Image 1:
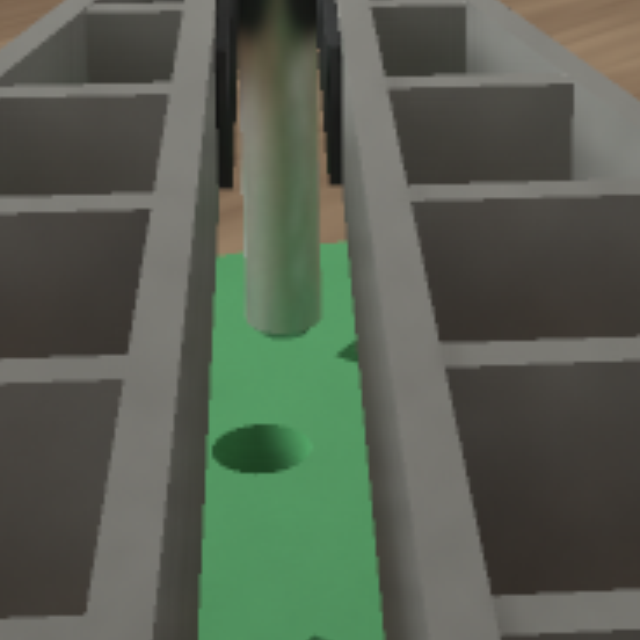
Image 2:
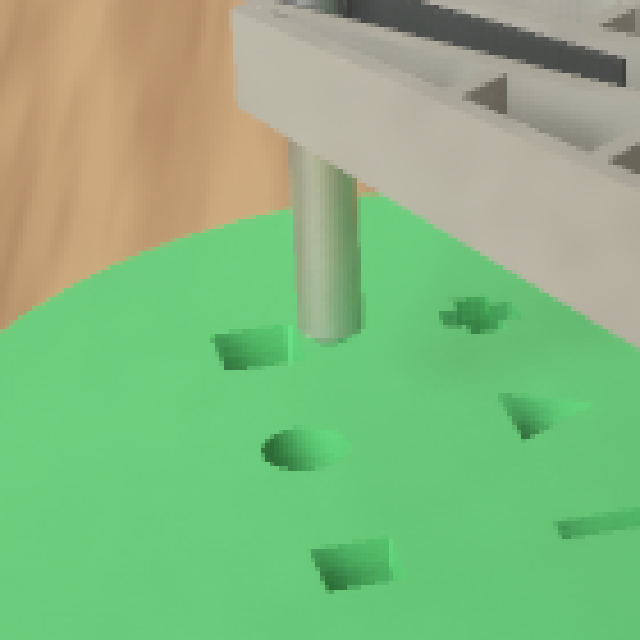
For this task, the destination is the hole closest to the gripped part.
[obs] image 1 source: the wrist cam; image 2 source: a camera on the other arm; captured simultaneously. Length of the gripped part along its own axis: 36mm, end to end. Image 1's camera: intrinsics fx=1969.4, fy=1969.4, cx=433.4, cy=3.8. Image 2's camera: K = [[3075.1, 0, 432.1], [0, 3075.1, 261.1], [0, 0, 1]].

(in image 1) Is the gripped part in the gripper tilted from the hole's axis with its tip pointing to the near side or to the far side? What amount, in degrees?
0°
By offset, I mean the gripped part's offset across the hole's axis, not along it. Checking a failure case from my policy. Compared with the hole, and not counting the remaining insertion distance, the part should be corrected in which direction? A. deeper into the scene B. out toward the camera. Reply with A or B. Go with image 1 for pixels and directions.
A
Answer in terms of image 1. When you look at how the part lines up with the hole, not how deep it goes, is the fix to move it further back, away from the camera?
Yes
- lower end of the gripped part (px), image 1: x=284, y=328
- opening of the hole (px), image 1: x=261, y=448
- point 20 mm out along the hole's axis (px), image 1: x=255, y=225
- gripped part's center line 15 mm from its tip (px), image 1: x=280, y=153
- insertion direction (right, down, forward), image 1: [0.00, 0.96, 0.28]
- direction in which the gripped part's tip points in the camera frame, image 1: [0.00, 0.96, 0.28]
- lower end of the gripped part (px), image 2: x=331, y=334
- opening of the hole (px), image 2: x=305, y=448
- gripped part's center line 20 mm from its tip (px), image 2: x=321, y=136
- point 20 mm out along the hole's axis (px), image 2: x=294, y=257
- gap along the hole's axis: 12 mm
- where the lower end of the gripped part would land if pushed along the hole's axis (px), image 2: x=337, y=446
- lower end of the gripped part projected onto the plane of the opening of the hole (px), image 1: x=287, y=460
